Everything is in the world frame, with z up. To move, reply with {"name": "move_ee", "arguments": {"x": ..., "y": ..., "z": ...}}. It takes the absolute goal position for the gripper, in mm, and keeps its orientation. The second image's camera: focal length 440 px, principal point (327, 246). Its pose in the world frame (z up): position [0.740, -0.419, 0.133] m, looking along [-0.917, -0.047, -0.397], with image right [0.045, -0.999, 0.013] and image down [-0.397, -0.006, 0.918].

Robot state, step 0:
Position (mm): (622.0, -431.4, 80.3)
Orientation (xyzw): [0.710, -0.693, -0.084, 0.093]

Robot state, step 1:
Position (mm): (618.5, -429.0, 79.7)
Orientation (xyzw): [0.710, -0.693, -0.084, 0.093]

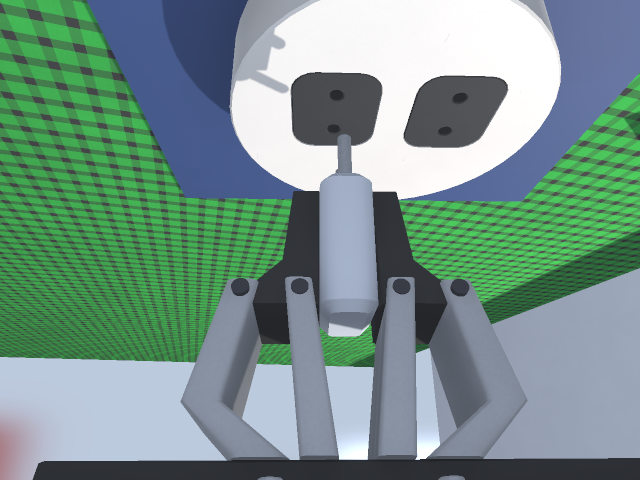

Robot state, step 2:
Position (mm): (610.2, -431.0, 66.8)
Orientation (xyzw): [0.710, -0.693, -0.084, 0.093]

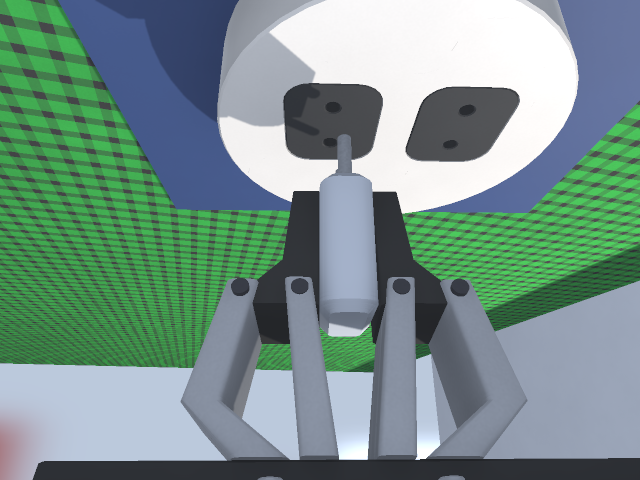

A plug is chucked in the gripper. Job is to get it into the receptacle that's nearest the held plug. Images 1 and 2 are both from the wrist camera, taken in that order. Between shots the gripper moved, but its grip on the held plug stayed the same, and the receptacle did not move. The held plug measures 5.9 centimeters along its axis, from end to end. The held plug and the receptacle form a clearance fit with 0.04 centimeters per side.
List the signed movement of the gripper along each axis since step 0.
(-11.8, 0.4, -13.5)
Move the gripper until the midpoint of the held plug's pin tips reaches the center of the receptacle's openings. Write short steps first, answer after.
Now at (610.2, -431.0, 66.8)
Move by (0.2, 3.7, -11.8)
x: 610.2 + 0.2 = 610.4
y: -431.0 + 3.7 = -427.3
z: 66.8 - 11.8 = 55.0
=> {"name": "move_ee", "arguments": {"x": 610.4, "y": -427.3, "z": 55.0}}
